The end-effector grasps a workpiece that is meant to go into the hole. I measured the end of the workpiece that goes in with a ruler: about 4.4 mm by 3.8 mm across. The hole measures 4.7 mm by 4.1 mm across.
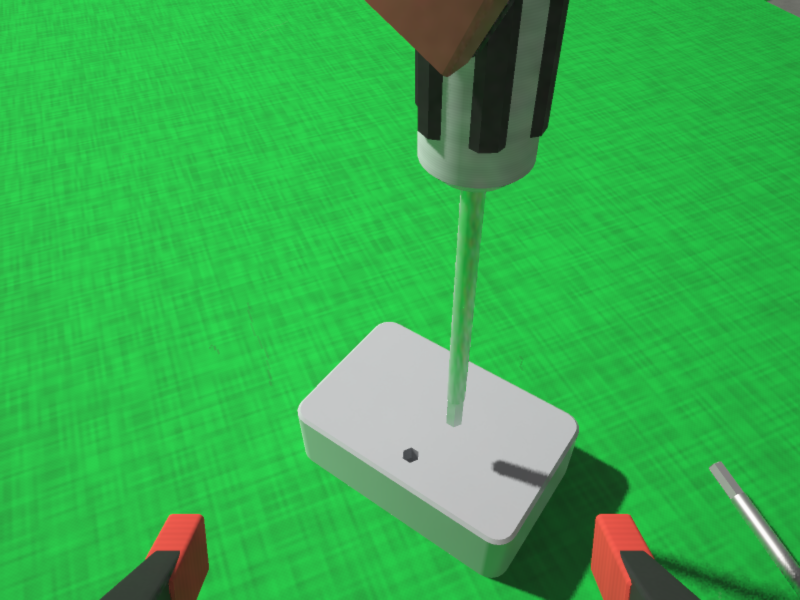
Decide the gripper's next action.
Move the workpiece 10.7 mm left and 1.8 mm closer to the camera. Then push it straight in.
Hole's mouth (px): (410, 455)
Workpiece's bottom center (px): (453, 420)
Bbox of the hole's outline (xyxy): [402, 447, 418, 462]
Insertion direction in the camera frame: [0.01, 0.70, 0.72]
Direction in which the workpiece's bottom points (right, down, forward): [0.01, 0.70, 0.72]
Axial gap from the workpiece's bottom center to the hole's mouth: 14.5 mm
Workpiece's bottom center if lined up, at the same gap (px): (410, 424)
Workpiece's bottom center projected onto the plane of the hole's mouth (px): (451, 451)
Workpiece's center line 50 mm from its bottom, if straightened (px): (466, 275)
